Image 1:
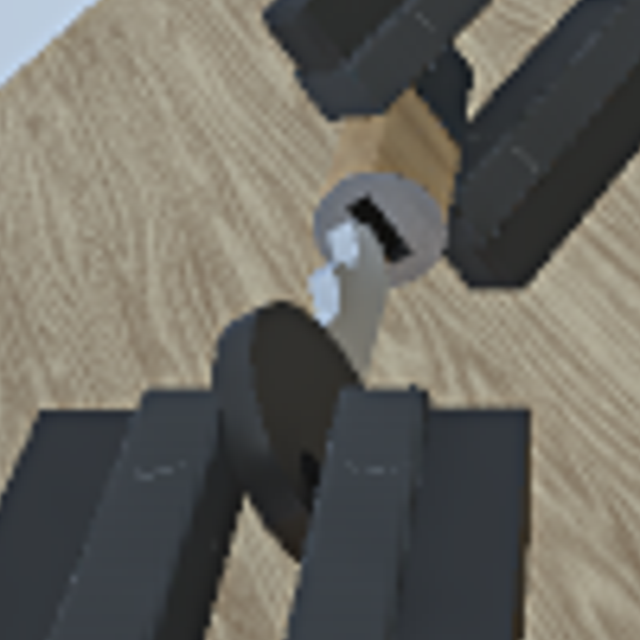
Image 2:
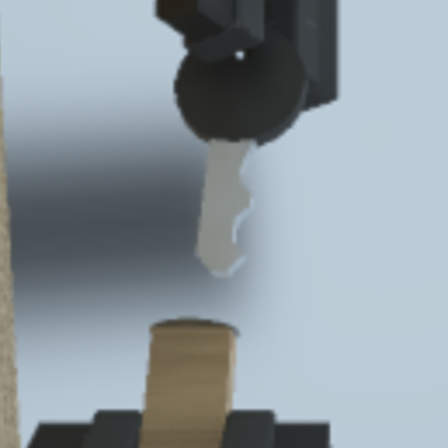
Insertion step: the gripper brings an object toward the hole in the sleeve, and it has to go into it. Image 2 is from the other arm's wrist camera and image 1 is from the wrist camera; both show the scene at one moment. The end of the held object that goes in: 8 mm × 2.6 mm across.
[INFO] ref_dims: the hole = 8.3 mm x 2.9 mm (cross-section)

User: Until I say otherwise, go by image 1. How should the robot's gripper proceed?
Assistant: Swing the object's rear end 2.8° to the far side, pivoting on its leading end. Turn it 4.1° counterclockwise, as seen from its rear end. Shift the object 0.001 m right and 0.004 m to the far side. Then guide it straight in.
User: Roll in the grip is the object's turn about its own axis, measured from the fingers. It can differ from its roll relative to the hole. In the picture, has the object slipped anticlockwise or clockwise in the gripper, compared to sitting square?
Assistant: anticlockwise
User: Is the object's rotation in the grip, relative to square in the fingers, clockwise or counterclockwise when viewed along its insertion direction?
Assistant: Counterclockwise
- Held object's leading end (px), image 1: [362, 241]
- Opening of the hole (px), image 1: [379, 230]
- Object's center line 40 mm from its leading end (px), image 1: [294, 481]
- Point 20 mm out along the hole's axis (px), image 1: [352, 339]
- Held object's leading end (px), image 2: [220, 274]
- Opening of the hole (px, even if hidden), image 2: [195, 332]
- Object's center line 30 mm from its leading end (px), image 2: [239, 105]
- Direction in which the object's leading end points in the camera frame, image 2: [-0.04, 0.90, -0.44]
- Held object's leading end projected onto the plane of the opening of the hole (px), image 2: [216, 328]
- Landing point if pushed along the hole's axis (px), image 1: [374, 196]
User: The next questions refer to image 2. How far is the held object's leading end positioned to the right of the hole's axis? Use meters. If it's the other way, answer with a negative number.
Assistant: 0.003
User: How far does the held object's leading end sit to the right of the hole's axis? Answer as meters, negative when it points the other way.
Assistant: 0.003
